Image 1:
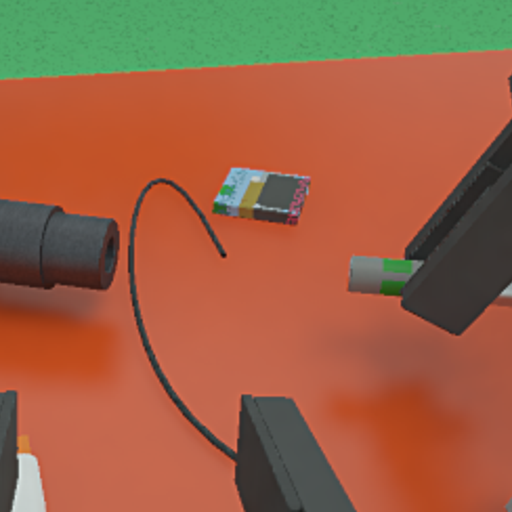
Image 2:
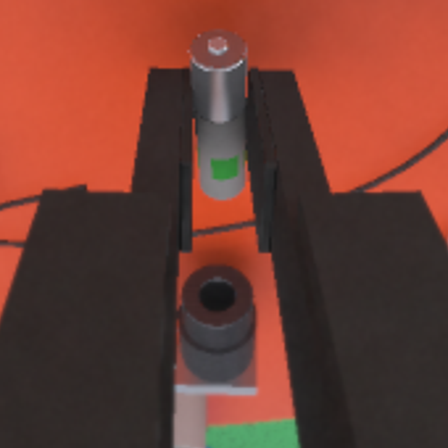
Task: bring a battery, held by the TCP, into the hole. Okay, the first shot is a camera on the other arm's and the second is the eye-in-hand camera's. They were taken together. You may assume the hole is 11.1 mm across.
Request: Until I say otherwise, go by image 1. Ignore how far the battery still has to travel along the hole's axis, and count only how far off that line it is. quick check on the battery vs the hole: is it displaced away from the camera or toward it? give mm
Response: toward the camera, 3.8 mm
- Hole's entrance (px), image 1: (110, 255)
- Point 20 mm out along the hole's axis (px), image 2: (217, 265)
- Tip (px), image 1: (348, 273)
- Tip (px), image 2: (222, 181)
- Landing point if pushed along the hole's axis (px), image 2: (221, 309)
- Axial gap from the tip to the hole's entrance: 71.4 mm
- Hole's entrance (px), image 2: (217, 294)
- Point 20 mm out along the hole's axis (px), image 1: (173, 263)
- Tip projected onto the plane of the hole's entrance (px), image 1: (108, 243)
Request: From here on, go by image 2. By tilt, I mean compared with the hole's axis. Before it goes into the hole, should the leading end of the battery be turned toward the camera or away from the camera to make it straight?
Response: toward
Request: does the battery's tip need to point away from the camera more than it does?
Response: no
